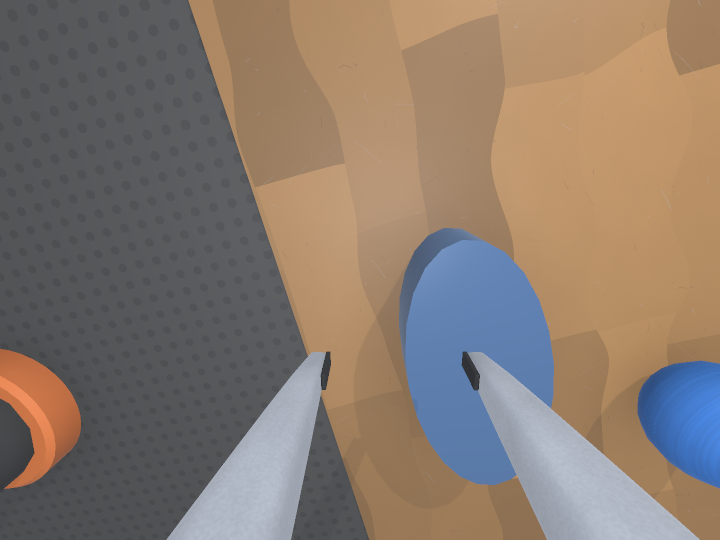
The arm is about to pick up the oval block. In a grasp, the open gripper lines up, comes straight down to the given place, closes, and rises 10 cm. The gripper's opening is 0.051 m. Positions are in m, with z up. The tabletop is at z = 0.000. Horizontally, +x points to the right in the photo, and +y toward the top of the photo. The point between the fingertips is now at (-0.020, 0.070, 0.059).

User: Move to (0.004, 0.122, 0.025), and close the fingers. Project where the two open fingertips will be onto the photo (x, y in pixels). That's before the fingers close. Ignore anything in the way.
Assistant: (389, 214) and (504, 212)

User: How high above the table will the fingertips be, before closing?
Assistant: 0.025 m

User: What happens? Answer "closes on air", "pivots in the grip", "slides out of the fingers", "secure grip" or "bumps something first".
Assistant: closes on air
